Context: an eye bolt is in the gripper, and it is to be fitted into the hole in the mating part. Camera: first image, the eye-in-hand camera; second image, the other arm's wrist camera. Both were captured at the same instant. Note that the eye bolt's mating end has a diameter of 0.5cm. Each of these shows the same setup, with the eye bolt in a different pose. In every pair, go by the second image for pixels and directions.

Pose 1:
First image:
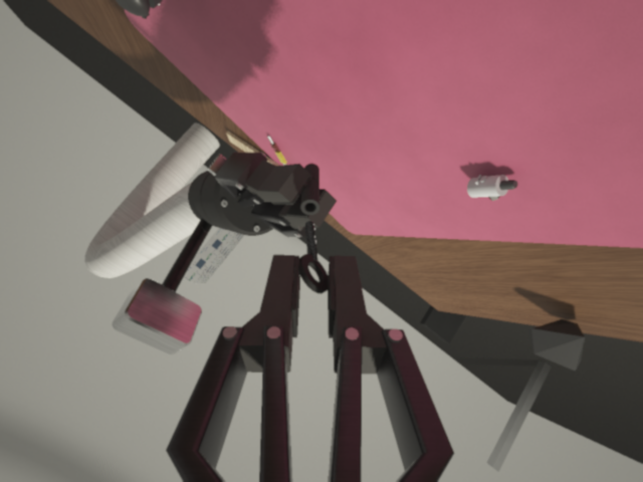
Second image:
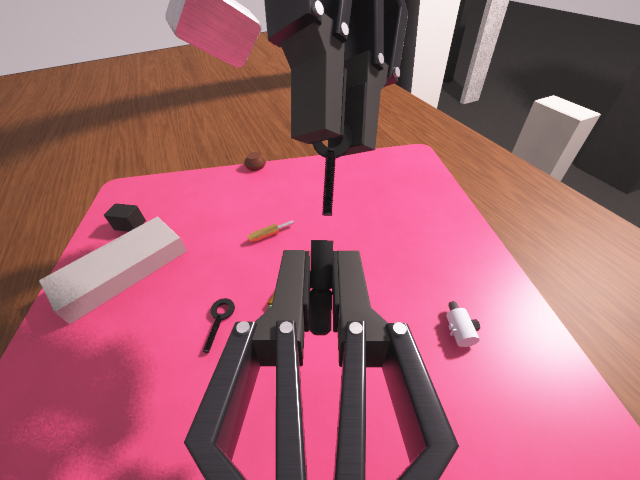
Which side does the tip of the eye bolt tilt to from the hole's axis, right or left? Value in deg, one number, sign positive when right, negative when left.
-2
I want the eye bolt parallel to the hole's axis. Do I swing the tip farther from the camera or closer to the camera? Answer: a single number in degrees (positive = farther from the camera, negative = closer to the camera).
4
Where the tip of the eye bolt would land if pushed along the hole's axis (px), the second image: (326, 240)
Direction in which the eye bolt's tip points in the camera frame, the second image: [-0.06, 1.00, -0.06]

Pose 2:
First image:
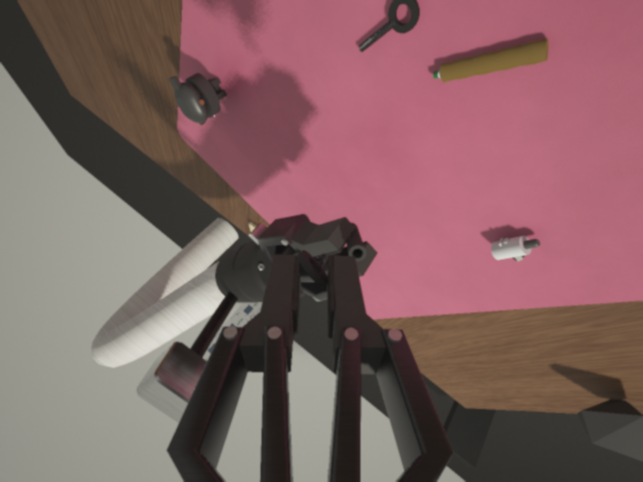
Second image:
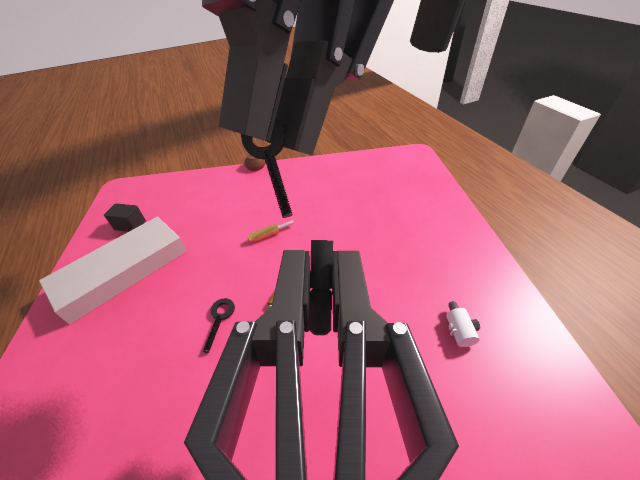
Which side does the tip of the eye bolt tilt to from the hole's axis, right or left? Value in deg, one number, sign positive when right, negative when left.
18
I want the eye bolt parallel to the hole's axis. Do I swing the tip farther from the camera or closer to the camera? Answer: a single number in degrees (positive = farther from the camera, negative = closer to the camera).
6
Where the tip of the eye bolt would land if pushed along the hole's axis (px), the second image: (287, 238)
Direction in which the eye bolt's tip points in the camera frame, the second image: [0.29, 0.95, -0.10]

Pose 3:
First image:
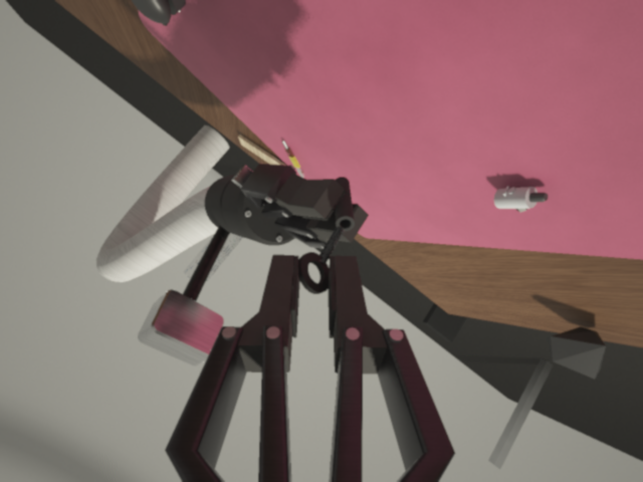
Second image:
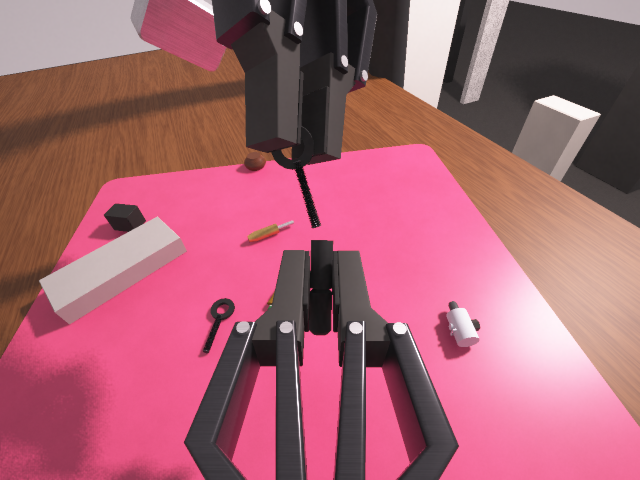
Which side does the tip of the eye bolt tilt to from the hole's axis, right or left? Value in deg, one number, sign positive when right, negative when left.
18
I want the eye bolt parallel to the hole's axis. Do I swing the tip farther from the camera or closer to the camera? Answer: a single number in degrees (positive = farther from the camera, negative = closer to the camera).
-12
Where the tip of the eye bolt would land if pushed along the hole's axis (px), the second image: (316, 240)
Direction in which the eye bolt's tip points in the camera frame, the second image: [0.29, 0.94, 0.20]

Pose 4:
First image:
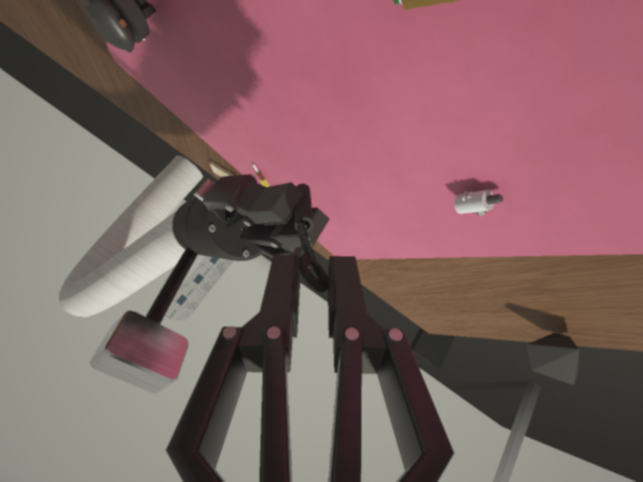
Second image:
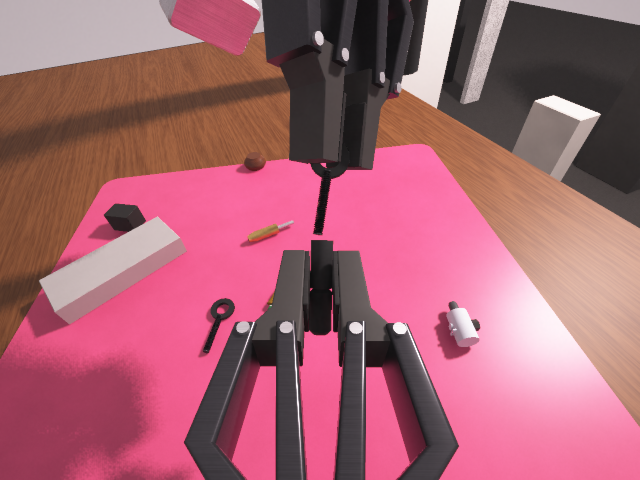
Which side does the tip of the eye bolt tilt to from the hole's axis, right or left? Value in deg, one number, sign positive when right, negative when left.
-8
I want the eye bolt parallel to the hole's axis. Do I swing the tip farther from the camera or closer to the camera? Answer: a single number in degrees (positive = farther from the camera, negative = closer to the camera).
4
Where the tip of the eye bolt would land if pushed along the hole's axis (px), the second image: (317, 240)
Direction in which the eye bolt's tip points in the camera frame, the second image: [-0.15, 0.99, -0.06]

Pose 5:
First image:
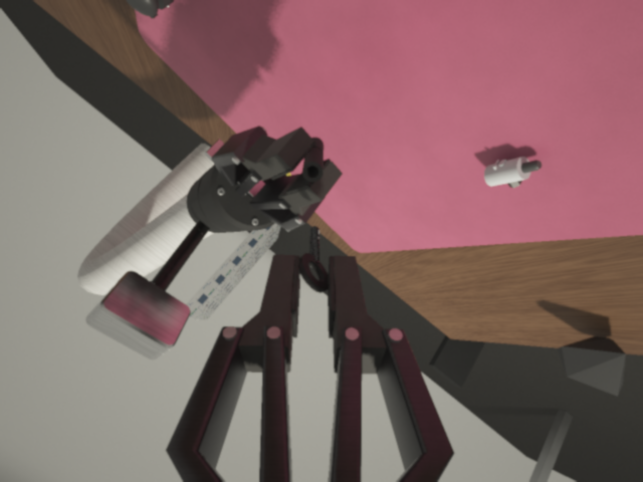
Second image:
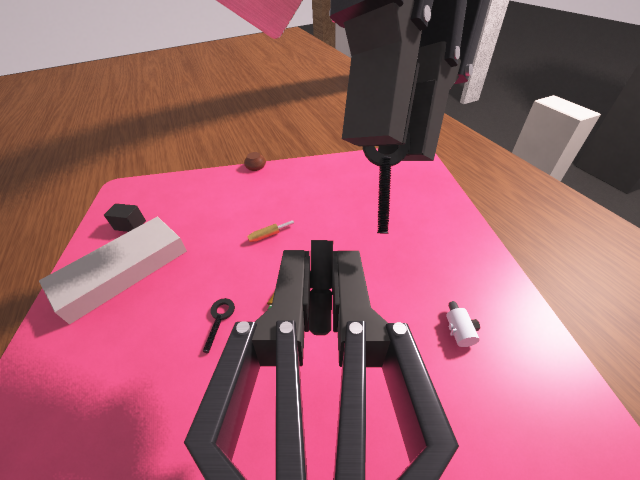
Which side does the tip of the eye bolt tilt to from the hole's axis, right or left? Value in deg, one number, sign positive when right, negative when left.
-1
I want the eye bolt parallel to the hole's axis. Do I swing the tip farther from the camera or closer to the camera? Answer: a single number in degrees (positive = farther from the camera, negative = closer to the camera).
1
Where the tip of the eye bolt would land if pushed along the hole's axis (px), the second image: (382, 240)
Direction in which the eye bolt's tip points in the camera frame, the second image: [-0.04, 1.00, -0.01]
